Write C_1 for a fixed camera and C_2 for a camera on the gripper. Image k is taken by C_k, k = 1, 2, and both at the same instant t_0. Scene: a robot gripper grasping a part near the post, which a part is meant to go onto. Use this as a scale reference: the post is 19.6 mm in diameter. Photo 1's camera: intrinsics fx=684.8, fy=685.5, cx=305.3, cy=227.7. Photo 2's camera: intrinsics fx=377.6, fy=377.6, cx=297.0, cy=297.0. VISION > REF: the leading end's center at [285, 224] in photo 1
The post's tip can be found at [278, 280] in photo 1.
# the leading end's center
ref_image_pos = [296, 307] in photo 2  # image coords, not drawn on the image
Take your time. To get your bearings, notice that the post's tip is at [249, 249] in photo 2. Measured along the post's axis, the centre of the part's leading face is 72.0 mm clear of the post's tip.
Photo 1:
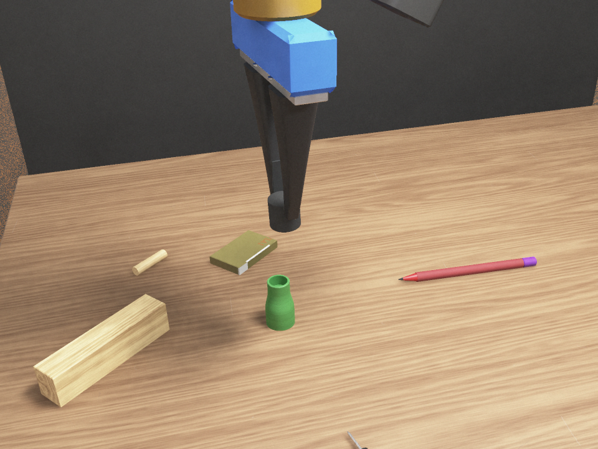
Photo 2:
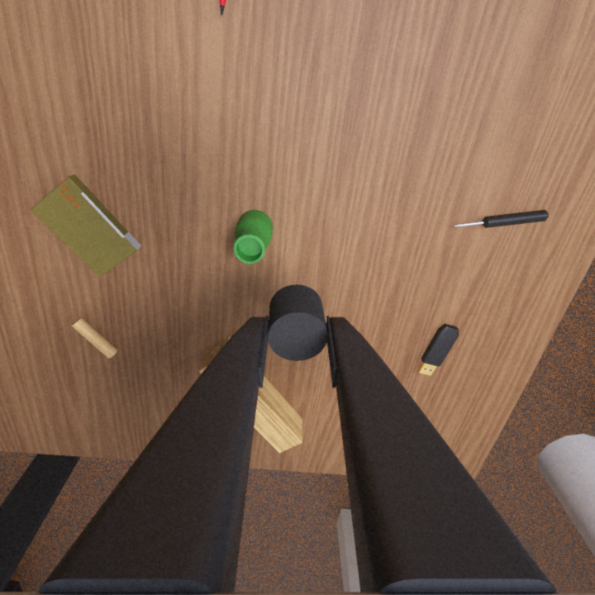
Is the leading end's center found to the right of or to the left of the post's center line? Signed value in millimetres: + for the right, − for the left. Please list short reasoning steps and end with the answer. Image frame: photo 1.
Leading end at [285, 224], post at [278, 280]
Gap along the axis ≈ 72.0 mm
Pushed straight on, it lands at [289, 298]
Its miss has a component of 9.8 px to the right
Scale that way ≈ 1.18 px/mm
Offset = 9.8 / 1.18 = 8.3 mm
Answer: +8.3
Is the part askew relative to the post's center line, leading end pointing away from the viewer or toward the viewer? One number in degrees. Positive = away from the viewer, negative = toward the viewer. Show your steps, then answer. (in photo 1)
If it were straight, the part would be seen about 60° from end-on
It's seen about 58° from end-on
Its tail end leans 60 - 58 = 2° toward the viewer, so its leading end points away from the viewer
Answer: +2
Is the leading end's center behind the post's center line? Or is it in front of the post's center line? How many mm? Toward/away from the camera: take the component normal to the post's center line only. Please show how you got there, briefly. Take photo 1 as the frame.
Photo 1: leading end at [285, 224], post at [278, 280]
Photo 2: leading end at [296, 307], post at [249, 249]
Let g be the gap along the axis, d the offset away from photo 1's camera, and s the offset to the right in photo 1
s ≈ 8.4 mm
In photo 1 it looks 43.6 mm out along the axis: 0.82 g + 0.57 d = 43.6
In photo 2 it looks 27.2 mm across the axis (right is positive): -1.0 d = 27.2
Solving: g = 72.1 mm, d = -27.2 mm
Answer: In front, 27.2 mm
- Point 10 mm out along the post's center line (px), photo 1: [277, 271]
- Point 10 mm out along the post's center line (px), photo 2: [247, 255]
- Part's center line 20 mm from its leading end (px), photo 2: [297, 333]
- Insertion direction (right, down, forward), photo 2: [-0.01, -0.48, 0.88]
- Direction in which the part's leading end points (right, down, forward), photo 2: [-0.04, -0.51, 0.86]
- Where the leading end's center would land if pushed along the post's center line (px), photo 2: [294, 249]
